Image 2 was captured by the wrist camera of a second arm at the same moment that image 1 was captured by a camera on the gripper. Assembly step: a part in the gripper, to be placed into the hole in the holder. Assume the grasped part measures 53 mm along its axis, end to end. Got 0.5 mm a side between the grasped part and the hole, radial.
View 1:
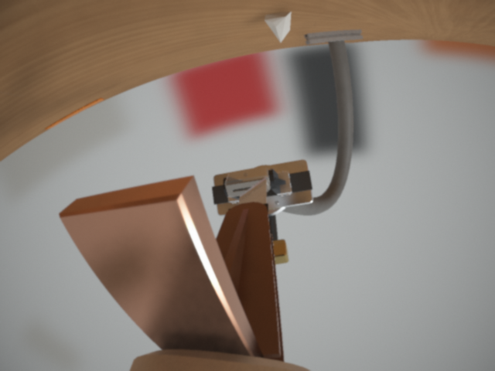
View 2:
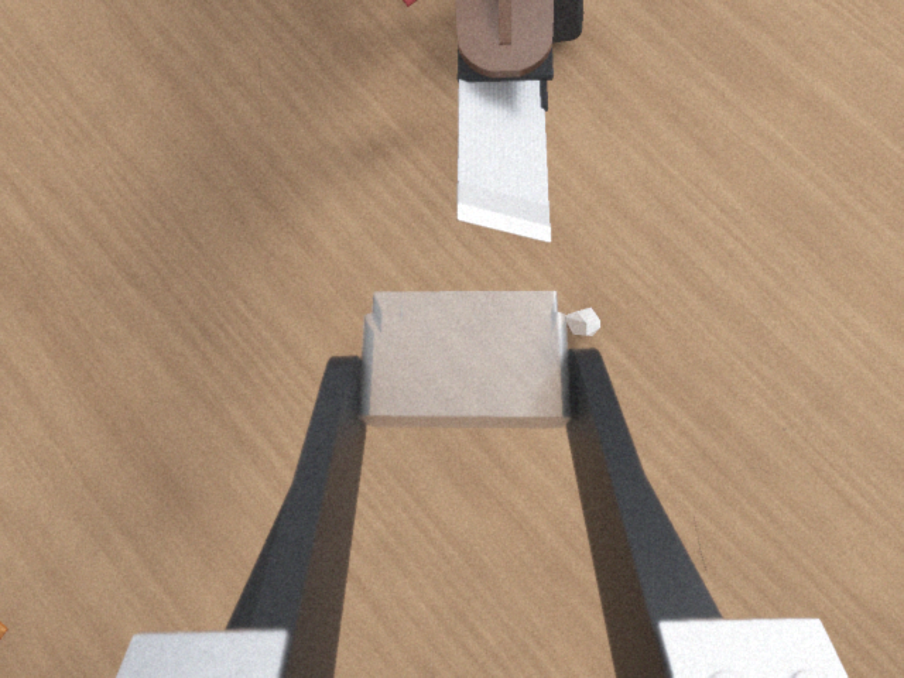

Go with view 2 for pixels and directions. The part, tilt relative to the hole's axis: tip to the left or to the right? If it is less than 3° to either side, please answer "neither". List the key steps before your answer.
Tip at (505, 231)
30 mm back along its center line: (503, 125)
If it were straight, that would be at (503, 125)
The difference has a component of 0.0 px to the right
At about 3.95 px/mm, that's 0.0 / 3.95 = 0.0 mm
Its back end leans asin(0.0 / 30) = 0° that way
Answer: neither
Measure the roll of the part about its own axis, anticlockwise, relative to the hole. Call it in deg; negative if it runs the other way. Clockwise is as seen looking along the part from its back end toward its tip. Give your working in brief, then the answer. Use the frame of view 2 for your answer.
Across its tip, its midline runs from (457, 220) to (549, 242)
Matched to the hole, that would run from (452, 232) to (557, 231)
So it's rolled about 28° anticlockwise
Answer: 28
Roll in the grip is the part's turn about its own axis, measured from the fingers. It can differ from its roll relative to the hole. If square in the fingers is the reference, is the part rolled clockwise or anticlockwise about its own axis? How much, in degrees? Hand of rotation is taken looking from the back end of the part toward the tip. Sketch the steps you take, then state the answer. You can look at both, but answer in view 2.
Across its tip, its midline runs from (457, 220) to (549, 242)
Square in the fingers, that would run from (452, 232) to (557, 231)
So it's rolled about 28° anticlockwise
Answer: Anticlockwise, 28°
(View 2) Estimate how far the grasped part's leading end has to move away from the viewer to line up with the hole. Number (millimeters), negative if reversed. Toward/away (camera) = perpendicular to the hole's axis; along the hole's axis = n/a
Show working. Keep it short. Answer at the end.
View 2: tip at (505, 231), hole at (465, 302)
View 1: tip at (253, 186), hole at (246, 188)
Let g be the gap along the axis, d the offset away from view 2's camera, and s the offset to the right in view 2
s ≈ 8.9 mm
In view 2 it looks 16.8 mm out along the axis: 0.93 g - 0.36 d + 0.02 s = 16.8
In view 1 it looks -2.4 mm out along the axis: 0.45 g - 0.84 d - 0.3 s = -2.4
Solving: g = 22.4 mm, d = 11.7 mm
Answer: -11.7
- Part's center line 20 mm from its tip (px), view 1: (251, 199)
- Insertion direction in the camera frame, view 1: [0.07, -0.44, 0.90]
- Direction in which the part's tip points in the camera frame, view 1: [0.07, -0.44, 0.90]
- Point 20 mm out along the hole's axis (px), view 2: (465, 216)
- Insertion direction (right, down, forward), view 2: [-0.02, 0.96, -0.30]
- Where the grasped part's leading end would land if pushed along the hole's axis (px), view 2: (506, 320)
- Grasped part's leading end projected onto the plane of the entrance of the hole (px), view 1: (254, 174)
